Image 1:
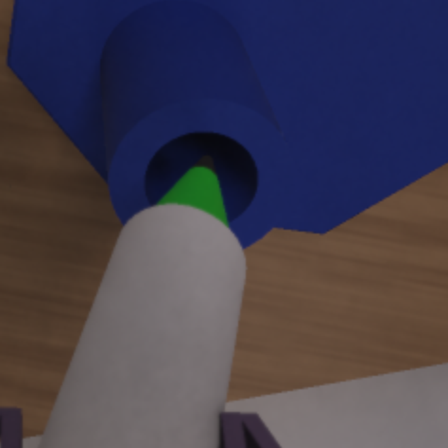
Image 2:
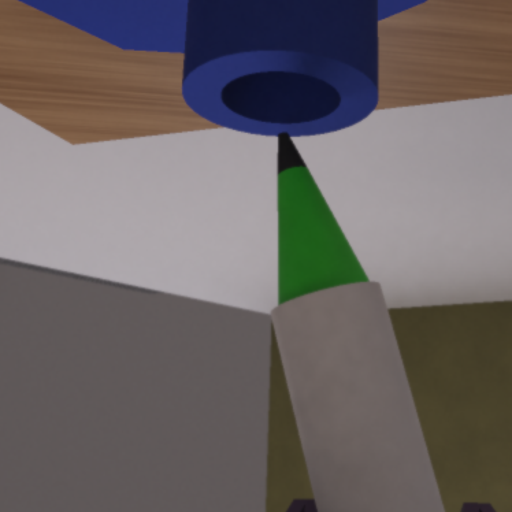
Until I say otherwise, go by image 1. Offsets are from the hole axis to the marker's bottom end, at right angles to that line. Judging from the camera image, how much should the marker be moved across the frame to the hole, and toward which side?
1.8 mm toward the left
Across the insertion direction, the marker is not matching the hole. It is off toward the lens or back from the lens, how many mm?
Toward the lens, 5.7 mm.
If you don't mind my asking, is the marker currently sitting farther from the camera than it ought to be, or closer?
closer
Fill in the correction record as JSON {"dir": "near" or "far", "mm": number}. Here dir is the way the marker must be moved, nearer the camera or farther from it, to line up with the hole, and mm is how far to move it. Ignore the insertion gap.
{"dir": "far", "mm": 5.7}
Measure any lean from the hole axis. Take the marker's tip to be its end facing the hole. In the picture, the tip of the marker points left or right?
right
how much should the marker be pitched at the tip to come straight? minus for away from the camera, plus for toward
+4.4°
